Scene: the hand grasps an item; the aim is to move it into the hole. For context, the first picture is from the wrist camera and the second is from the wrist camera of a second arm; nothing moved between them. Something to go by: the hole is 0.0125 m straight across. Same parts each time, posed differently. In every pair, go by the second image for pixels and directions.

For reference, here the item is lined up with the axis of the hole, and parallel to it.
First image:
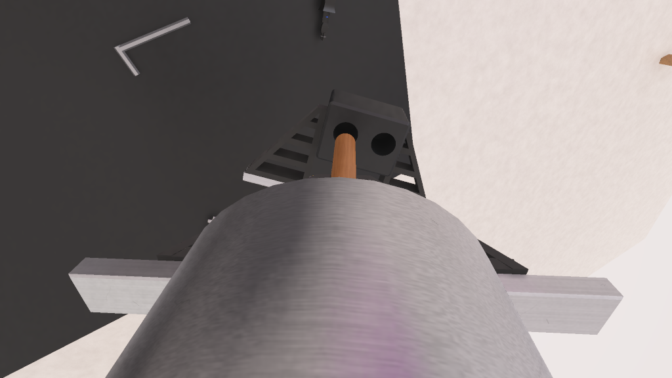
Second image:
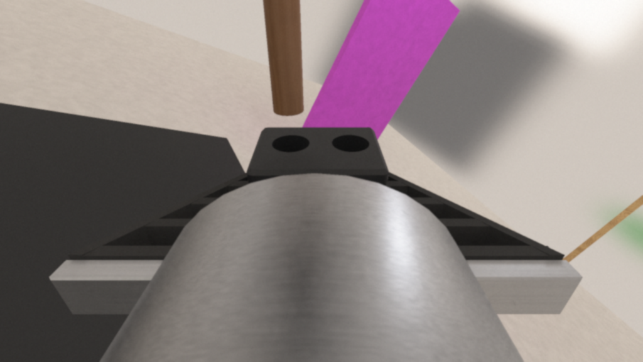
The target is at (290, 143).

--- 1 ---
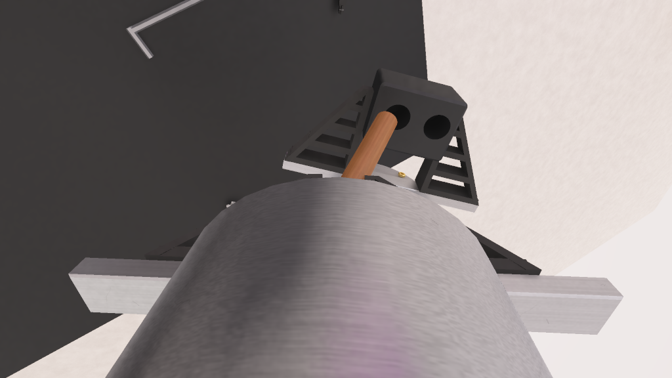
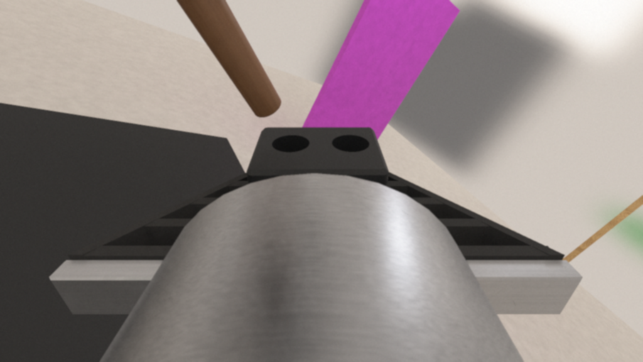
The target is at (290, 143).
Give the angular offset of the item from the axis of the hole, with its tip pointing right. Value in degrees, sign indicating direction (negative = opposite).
21
